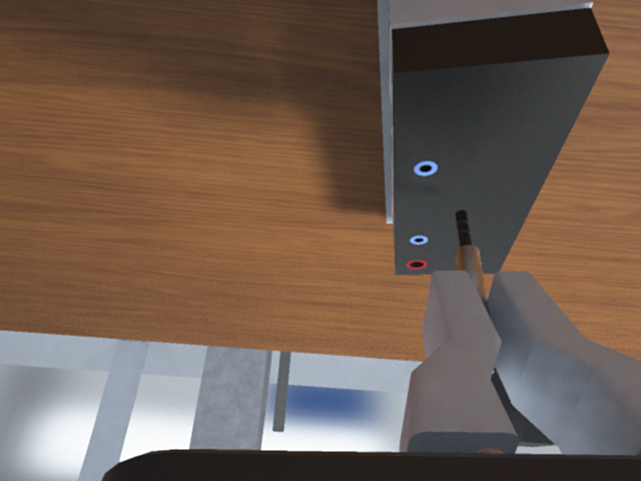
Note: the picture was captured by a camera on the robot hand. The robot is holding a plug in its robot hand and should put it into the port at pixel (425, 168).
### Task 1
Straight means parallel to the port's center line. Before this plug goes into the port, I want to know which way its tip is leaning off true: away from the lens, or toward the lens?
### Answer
Away from the lens
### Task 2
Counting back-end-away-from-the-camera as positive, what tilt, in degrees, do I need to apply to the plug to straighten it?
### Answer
3 degrees
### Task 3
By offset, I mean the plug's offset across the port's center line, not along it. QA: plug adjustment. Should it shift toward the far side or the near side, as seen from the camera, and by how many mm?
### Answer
Near side, 14.6 mm
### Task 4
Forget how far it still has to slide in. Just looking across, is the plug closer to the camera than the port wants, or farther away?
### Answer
farther away
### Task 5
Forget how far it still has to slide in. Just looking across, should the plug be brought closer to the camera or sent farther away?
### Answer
closer
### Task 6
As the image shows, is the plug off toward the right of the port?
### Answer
Yes
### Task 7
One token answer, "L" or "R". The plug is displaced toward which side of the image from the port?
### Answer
R
